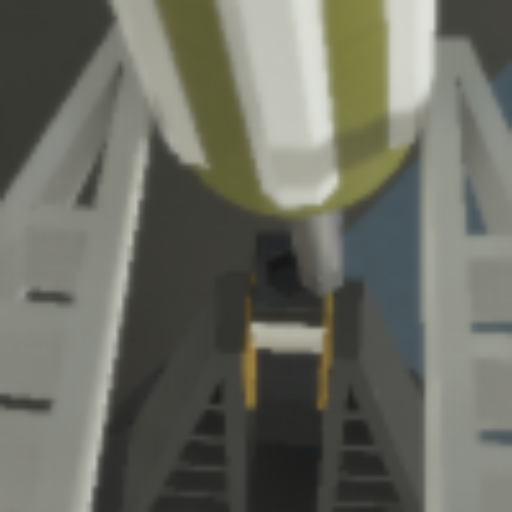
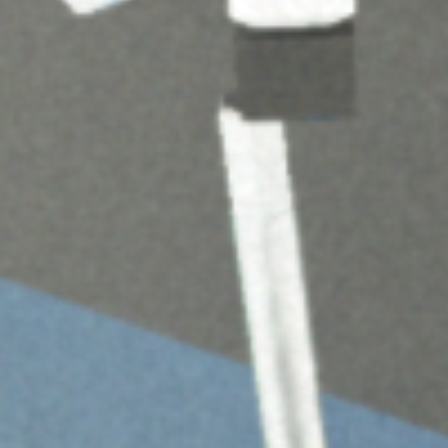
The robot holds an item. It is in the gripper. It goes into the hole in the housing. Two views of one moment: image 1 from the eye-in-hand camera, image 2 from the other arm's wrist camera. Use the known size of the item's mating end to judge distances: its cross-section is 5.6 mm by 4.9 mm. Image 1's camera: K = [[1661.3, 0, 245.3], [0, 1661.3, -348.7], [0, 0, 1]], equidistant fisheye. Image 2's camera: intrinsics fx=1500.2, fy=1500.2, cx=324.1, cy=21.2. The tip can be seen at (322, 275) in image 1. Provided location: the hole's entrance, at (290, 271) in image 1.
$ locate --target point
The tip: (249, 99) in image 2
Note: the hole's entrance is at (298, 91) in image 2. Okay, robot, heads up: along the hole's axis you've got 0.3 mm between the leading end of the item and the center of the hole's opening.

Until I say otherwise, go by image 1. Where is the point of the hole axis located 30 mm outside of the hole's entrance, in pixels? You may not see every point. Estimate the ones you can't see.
(290, 195)
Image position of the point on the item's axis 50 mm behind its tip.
(302, 145)
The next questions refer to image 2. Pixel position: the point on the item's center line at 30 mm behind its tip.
(288, 385)
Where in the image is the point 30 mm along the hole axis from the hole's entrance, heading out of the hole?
(313, 374)
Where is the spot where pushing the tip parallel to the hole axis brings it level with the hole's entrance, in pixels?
(249, 96)
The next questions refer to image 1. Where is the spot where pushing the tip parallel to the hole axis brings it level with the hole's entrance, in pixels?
(322, 276)
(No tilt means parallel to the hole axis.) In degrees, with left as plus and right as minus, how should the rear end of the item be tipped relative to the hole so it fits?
-3.3°
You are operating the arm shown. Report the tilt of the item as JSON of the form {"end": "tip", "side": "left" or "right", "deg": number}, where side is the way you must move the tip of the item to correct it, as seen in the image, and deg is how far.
{"end": "tip", "side": "left", "deg": 3.3}
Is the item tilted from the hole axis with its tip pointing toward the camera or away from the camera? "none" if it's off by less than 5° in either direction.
none
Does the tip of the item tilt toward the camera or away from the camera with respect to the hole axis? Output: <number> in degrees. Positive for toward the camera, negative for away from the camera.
-1.2
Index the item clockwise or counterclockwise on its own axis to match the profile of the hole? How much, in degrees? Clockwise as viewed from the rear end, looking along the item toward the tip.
Hard to tell from this view: probably between 10.0° clockwise and 19.0° counterclockwise. A closer look or another angle would help.
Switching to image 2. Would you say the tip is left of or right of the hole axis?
left
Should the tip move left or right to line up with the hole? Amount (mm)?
right, 4.0 mm
